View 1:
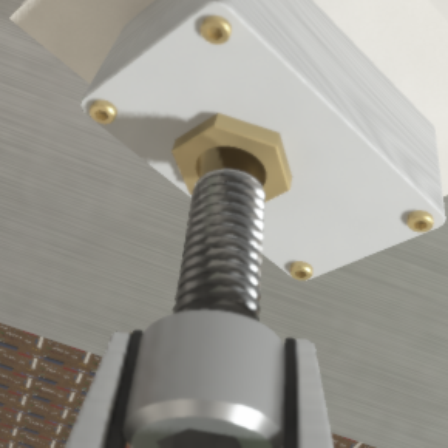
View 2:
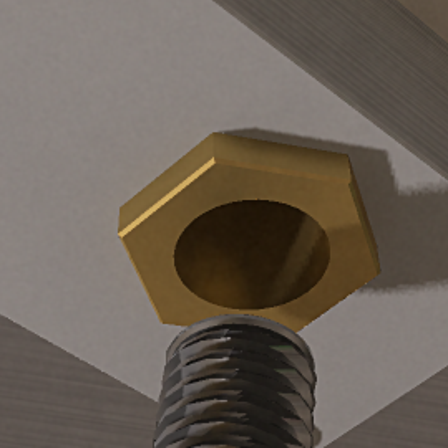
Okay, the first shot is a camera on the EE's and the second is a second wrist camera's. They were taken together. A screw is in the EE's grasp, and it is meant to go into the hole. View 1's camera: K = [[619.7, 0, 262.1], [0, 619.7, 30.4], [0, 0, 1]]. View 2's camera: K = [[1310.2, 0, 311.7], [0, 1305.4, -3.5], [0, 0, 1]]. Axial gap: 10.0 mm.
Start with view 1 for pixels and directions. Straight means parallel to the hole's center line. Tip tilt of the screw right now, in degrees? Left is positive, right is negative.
+6°
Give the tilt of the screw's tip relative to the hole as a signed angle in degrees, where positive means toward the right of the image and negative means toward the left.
-6°
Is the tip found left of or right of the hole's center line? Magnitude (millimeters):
right, 0.7 mm
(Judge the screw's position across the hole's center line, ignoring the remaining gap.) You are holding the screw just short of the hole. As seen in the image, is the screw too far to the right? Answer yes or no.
Yes
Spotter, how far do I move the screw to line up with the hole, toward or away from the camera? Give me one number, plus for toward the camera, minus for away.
-5.1 mm
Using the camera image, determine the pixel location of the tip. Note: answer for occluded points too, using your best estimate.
(229, 192)
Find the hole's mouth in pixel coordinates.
(230, 172)
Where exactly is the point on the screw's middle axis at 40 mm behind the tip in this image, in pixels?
(209, 383)
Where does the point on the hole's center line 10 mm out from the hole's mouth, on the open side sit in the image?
(222, 205)
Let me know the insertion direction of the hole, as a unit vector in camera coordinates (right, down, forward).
[0.15, -0.57, 0.81]
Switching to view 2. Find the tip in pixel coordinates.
(241, 360)
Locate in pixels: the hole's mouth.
(252, 256)
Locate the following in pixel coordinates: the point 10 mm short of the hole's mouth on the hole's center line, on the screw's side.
(255, 328)
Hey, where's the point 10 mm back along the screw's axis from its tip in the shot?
(233, 442)
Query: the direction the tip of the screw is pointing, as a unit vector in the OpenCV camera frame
[0.04, -0.57, 0.82]
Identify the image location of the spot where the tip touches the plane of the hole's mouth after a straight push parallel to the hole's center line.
(239, 288)
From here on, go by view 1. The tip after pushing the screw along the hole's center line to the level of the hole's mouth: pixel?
(237, 158)
